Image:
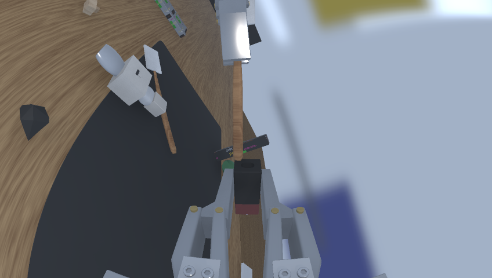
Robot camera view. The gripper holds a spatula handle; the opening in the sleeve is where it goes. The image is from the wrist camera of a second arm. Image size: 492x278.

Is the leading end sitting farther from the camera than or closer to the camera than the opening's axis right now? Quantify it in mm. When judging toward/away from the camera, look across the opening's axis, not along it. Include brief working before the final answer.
Leading end at (238,160), opening at (247,165)
Gap along the axis ≈ 0.7 mm
Pushed straight in, it lands at (238,160)
Its miss has a component of 4.3 px farther from the camera
Scale that way ≈ 0.69 px/mm
Offset = 4.3 / 0.69 = 6.2 mm
Final answer: farther, 6.2 mm
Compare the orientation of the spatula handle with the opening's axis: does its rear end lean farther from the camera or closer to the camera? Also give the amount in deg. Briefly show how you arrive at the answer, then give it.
If it were straight, the spatula handle would be seen about 57° from end-on
It's seen about 75° from end-on
Its rear end leans 75 - 57 = 18° farther from the camera, so its leading end points closer to the camera
Final answer: farther, 18°
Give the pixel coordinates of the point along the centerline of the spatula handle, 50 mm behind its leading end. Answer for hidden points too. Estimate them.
(237,98)
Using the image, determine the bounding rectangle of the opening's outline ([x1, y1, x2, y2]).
[240, 162, 254, 167]
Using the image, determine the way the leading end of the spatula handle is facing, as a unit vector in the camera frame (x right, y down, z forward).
[0.00, 0.99, 0.16]
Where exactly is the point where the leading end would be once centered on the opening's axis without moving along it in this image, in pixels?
(247,164)
